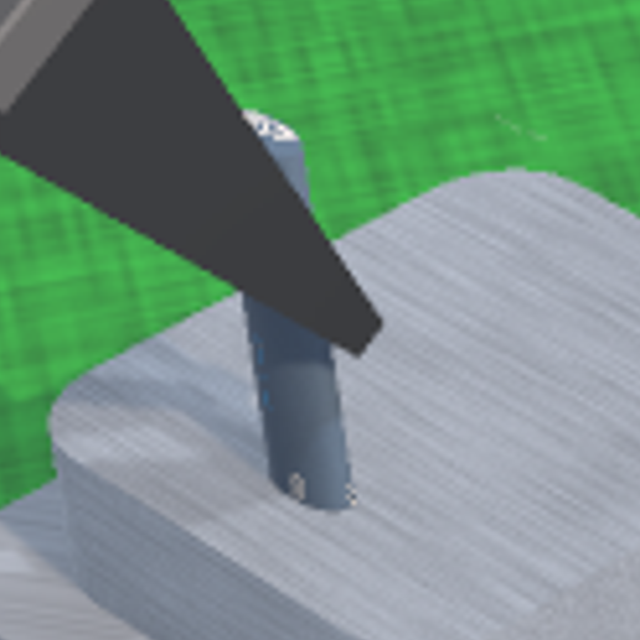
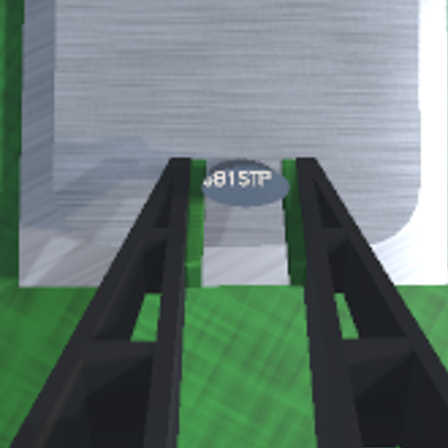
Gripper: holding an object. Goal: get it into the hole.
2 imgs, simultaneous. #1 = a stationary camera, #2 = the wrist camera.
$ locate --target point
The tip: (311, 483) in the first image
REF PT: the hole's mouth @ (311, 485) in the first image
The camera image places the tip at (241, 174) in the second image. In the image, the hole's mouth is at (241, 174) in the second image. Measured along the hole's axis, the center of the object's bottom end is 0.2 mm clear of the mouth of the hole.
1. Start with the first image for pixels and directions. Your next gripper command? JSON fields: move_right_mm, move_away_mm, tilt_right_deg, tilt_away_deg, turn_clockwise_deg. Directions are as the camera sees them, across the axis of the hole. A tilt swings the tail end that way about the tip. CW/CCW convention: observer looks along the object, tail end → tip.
{"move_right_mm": 0.0, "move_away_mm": 0.0, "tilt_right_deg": 1, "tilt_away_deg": 0, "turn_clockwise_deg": 0}
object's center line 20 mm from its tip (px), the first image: (287, 322)
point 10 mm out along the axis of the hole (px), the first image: (300, 405)
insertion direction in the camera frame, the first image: [-0.01, 0.87, 0.50]
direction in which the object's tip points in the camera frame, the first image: [0.00, 0.86, 0.50]
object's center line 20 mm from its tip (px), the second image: (243, 179)
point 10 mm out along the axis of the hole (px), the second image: (242, 176)
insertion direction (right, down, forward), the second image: [-0.07, 0.06, 1.00]
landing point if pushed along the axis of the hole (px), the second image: (241, 174)
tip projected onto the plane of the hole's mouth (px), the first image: (311, 485)
